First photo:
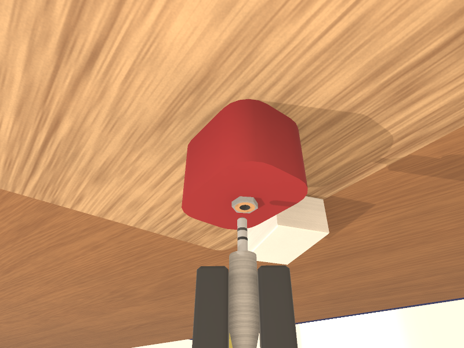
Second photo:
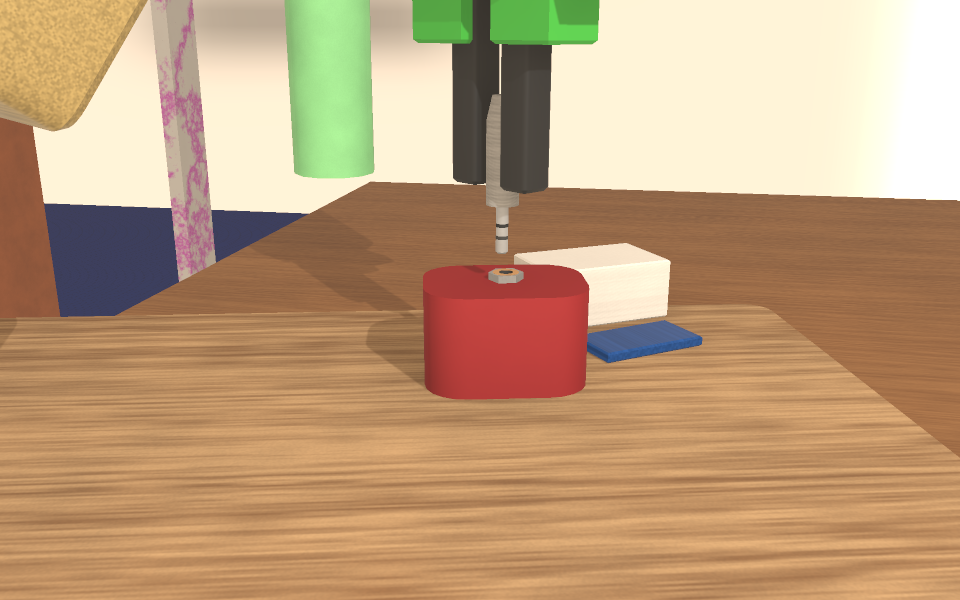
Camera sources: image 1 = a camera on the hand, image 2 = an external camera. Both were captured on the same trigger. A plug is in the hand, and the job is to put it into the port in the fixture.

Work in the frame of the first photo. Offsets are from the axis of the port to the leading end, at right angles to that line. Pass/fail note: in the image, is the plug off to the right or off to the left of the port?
Off to the left

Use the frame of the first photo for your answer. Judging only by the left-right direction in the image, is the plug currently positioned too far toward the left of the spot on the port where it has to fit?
Yes

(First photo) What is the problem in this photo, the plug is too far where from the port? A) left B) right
A

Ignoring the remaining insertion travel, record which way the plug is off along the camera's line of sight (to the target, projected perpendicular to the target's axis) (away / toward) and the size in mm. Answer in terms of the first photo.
Toward, 3 mm
